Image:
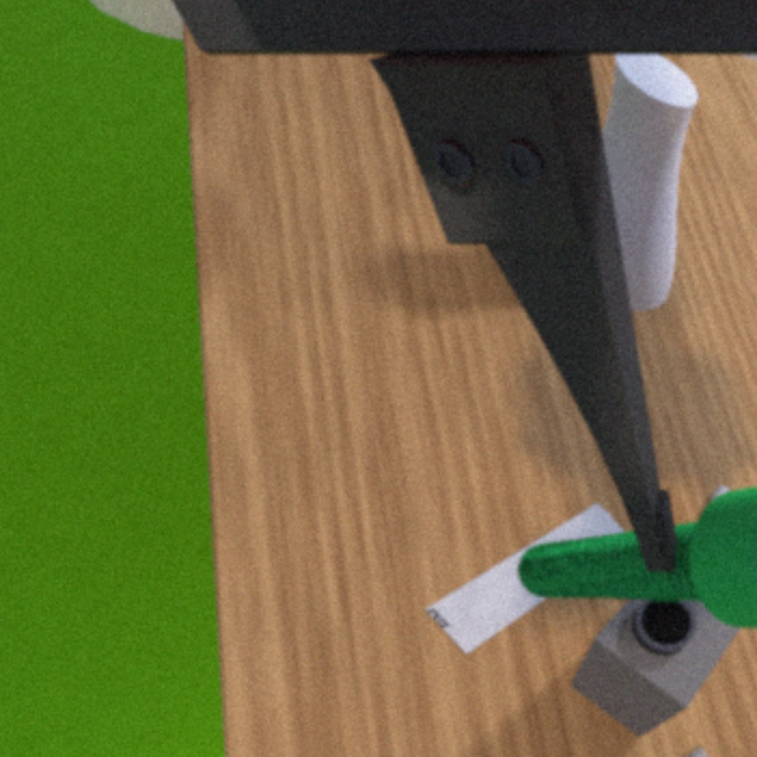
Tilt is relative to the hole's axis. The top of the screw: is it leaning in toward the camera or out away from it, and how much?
In toward the camera, 10 degrees
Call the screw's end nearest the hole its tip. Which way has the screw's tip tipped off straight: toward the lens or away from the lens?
Away from the lens, by 10°.
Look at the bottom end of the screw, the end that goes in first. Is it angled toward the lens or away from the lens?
away
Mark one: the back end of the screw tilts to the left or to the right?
right
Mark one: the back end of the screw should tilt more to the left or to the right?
left
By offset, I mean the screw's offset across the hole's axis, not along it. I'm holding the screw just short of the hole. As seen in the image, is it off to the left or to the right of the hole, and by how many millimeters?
To the left, 50 mm
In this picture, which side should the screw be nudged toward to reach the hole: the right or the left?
It should be nudged toward the right.
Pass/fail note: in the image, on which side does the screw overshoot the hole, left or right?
Left
